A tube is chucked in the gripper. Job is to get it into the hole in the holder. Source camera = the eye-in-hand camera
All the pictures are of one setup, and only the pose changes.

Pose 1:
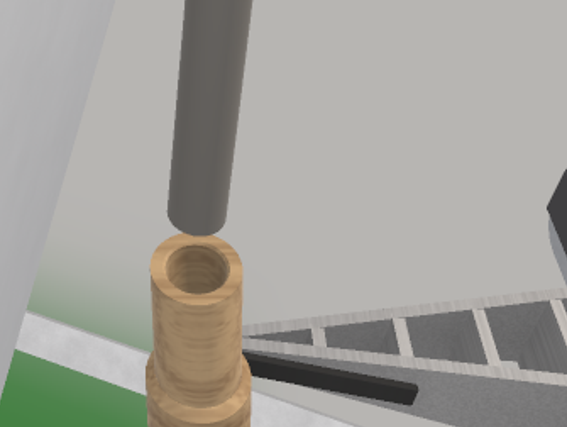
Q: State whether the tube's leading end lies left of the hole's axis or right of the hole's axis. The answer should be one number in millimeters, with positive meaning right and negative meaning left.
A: 0

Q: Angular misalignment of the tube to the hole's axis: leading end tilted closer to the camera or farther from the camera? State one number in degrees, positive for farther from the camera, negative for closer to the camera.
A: 1

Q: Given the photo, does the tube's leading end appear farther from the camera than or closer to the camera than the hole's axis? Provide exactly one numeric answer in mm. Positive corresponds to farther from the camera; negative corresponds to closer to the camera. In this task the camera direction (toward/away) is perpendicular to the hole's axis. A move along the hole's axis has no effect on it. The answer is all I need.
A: 0

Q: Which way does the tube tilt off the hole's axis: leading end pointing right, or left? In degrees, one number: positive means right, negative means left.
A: -5

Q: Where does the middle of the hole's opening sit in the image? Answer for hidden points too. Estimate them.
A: (196, 267)

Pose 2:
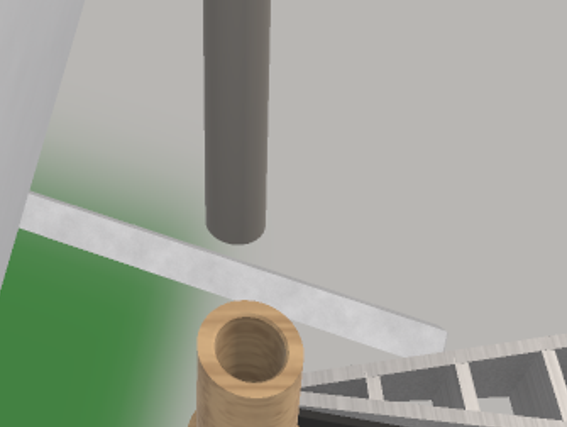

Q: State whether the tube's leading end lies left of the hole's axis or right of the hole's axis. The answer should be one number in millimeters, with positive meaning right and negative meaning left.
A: -3

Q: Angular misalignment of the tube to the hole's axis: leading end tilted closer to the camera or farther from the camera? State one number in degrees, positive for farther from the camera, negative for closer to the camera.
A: -6

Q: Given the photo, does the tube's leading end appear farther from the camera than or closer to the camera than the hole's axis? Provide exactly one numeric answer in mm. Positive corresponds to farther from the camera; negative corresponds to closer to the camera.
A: 18

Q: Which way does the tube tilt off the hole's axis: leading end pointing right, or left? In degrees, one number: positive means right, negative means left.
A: 1

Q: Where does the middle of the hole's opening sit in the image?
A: (249, 347)

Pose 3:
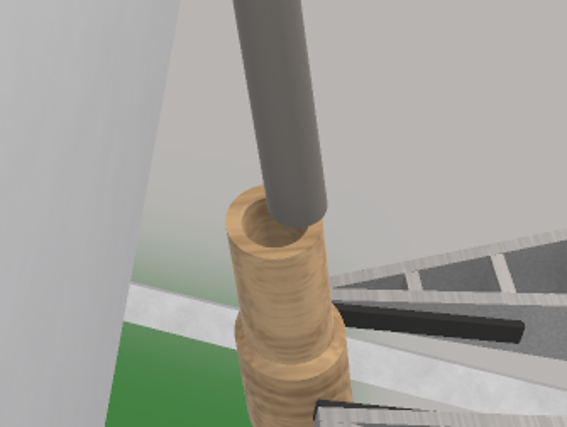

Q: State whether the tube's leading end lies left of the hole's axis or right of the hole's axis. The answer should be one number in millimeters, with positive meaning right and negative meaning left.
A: 4

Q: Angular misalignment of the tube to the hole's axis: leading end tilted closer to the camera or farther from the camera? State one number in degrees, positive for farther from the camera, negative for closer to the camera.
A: 1

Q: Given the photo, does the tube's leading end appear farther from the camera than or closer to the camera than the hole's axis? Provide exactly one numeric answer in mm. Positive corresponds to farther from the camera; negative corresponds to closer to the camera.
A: 2

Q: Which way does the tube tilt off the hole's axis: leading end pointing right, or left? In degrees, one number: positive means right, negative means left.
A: 1

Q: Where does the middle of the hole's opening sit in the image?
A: (273, 220)

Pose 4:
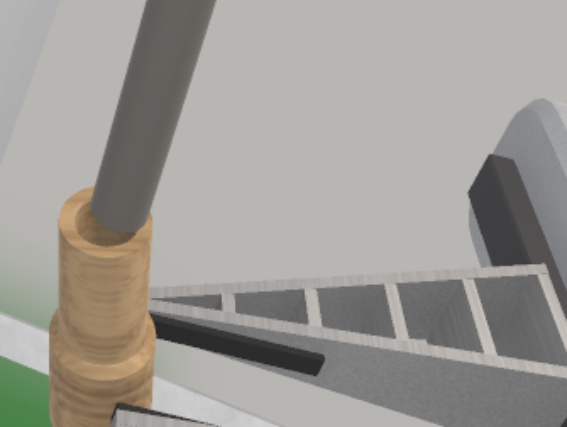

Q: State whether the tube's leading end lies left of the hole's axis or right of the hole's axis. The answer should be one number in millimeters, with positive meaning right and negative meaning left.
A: 2

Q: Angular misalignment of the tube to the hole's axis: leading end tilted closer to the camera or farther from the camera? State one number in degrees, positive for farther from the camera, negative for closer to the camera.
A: 0

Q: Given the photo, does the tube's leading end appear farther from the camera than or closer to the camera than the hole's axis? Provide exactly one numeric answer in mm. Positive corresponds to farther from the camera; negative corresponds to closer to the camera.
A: 0

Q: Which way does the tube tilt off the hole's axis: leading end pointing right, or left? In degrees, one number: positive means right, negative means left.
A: -10

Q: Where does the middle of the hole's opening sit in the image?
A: (105, 220)

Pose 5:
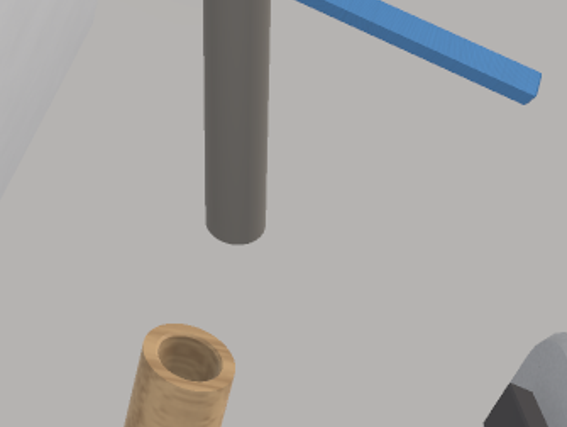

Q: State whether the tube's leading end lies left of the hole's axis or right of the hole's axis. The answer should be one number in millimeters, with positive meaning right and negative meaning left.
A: 2

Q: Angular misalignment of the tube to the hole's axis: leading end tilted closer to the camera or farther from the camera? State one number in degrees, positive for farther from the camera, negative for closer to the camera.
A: 15

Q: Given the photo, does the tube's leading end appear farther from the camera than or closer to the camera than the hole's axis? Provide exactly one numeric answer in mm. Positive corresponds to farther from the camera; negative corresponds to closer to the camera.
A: 3

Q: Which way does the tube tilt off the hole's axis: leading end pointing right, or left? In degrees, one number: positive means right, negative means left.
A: 10

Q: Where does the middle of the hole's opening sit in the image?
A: (189, 356)

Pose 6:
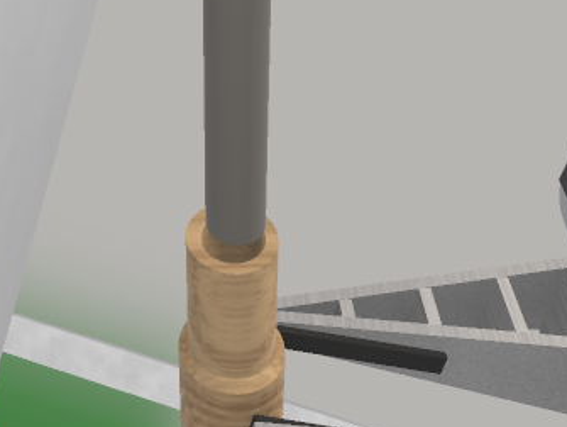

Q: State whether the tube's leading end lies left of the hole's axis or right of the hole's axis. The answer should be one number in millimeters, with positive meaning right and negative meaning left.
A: 1

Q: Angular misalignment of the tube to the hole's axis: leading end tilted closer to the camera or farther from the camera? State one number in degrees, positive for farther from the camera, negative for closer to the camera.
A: 0

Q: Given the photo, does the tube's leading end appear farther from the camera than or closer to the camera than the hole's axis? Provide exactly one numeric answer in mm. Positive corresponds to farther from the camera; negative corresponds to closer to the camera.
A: -4

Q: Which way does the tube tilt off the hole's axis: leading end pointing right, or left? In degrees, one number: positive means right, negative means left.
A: 0

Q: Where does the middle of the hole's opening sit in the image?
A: (231, 237)

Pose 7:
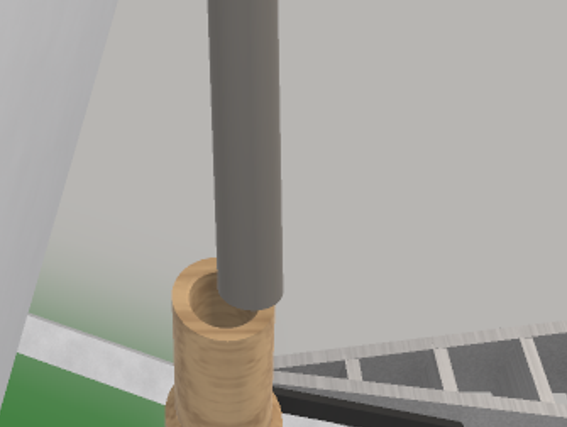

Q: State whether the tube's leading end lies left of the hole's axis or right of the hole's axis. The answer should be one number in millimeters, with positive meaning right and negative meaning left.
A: 4

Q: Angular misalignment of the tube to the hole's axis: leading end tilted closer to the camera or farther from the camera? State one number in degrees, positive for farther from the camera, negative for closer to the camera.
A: -12

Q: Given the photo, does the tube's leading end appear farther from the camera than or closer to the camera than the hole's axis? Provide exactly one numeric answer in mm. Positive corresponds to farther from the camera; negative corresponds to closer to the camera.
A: -1

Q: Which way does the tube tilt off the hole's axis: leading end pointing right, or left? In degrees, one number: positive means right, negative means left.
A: 2

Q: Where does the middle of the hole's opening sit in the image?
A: (223, 297)
